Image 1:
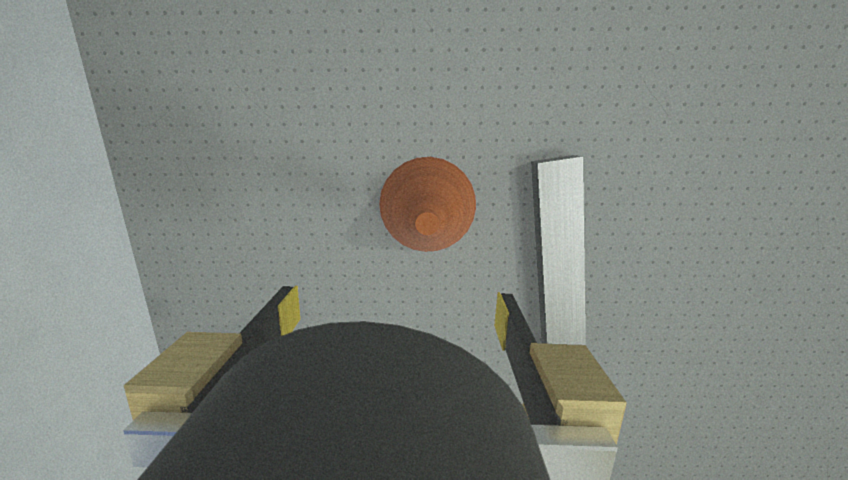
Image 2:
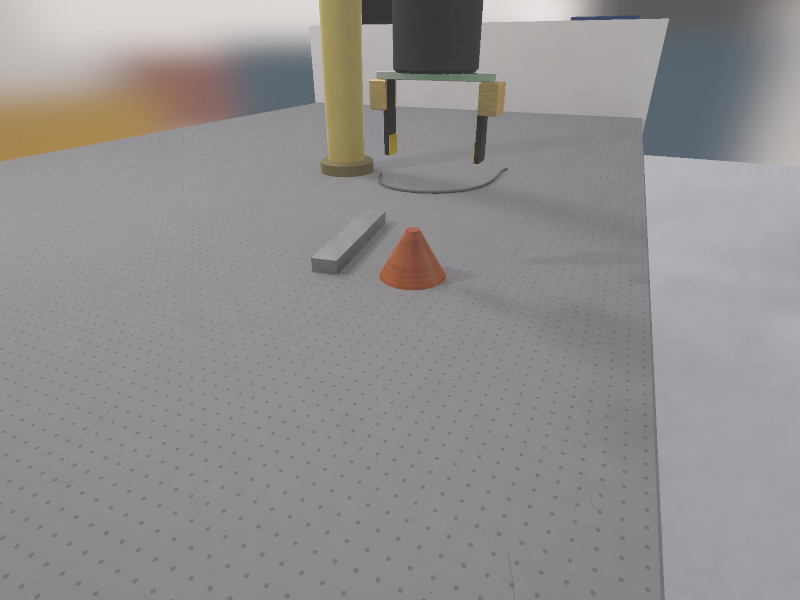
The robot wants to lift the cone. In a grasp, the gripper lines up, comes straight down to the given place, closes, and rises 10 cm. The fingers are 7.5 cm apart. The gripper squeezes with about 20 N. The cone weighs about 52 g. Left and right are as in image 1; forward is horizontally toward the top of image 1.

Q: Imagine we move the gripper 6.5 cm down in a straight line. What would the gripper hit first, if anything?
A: Nothing
